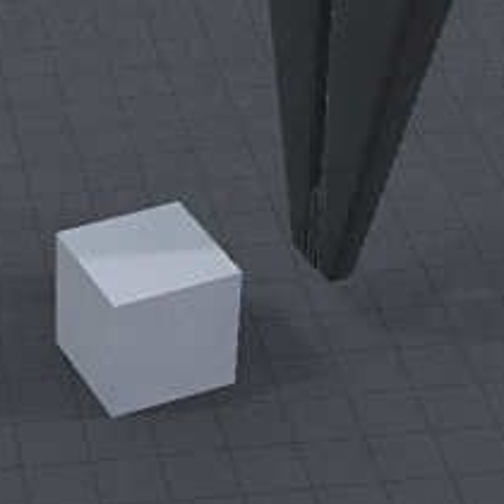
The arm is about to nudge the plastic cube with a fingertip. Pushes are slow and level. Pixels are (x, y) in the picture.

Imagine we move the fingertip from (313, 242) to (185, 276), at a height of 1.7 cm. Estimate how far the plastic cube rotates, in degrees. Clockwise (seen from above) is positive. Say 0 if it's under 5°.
0
